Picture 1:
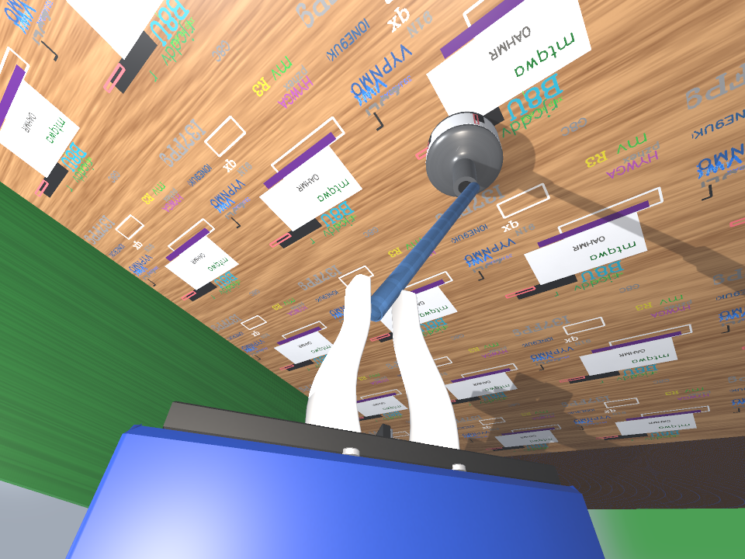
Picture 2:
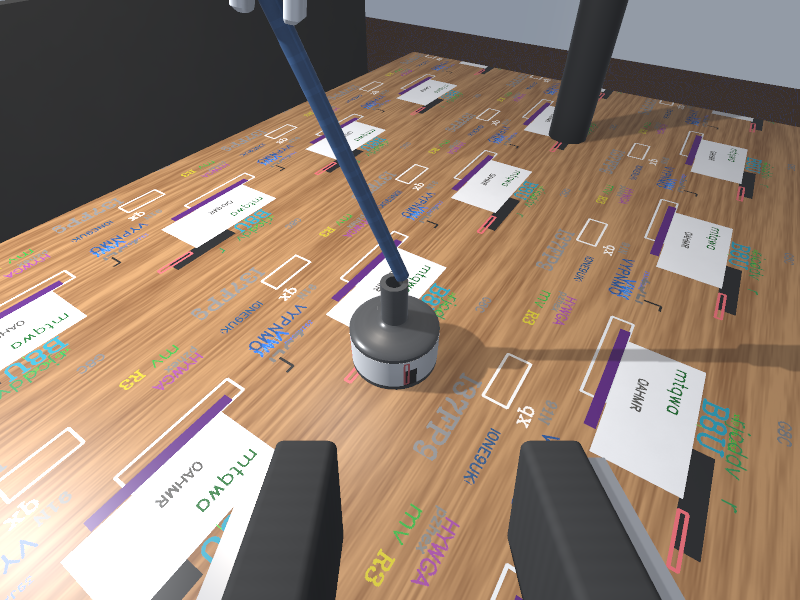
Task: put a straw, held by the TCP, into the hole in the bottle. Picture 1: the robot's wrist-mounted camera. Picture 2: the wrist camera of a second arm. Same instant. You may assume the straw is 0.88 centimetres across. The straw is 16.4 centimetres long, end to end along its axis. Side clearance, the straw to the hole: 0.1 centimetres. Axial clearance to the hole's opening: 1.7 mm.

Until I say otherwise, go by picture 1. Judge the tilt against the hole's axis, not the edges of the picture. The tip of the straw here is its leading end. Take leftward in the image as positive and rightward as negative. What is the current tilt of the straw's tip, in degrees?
-15°
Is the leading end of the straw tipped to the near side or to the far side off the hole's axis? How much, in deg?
14 degrees to the far side
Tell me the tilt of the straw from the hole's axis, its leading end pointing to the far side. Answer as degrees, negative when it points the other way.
+14
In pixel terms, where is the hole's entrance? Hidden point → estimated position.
[465, 187]
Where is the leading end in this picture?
[473, 188]
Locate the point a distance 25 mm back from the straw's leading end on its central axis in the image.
[465, 198]
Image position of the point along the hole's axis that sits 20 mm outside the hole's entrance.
[466, 201]
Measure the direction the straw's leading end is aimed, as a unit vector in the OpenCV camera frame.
[0.46, -0.49, 0.74]
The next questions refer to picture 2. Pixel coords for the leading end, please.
[402, 276]
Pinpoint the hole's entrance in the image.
[394, 281]
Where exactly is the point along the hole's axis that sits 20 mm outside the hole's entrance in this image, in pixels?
[394, 256]
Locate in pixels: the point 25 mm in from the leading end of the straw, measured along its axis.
[387, 245]
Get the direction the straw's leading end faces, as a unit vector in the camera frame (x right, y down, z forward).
[0.35, 0.69, 0.63]
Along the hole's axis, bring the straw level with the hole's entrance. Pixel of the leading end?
[402, 278]
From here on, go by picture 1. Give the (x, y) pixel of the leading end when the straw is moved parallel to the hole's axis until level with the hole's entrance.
[473, 186]
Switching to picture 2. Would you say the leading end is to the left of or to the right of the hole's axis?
right
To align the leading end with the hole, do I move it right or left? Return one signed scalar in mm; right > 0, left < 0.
-5
